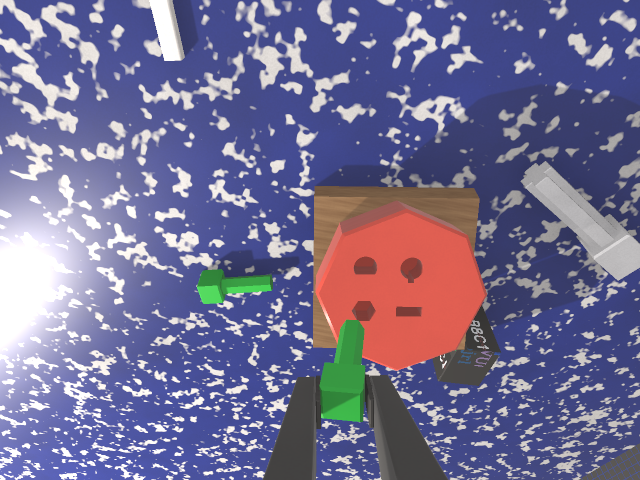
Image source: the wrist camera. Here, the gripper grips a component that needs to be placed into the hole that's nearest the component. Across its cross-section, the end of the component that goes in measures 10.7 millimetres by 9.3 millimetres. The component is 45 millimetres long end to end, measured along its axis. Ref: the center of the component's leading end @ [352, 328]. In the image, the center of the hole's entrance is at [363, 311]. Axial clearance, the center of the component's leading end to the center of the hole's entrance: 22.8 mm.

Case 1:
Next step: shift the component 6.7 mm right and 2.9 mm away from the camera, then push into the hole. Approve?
No. Tilt the component's rear end 11.0 degrees right and 9.4 degrees toward the camera, pivoting on its tip. Roll it 2.1 degrees clockwise, as seen from its rear end. Then make that move, and guide it straight in.
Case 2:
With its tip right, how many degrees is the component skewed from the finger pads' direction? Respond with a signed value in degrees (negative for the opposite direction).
9.2
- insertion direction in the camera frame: [0.00, -0.24, 0.97]
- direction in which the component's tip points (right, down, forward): [0.16, -0.42, 0.89]
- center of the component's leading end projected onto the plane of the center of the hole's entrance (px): [349, 308]
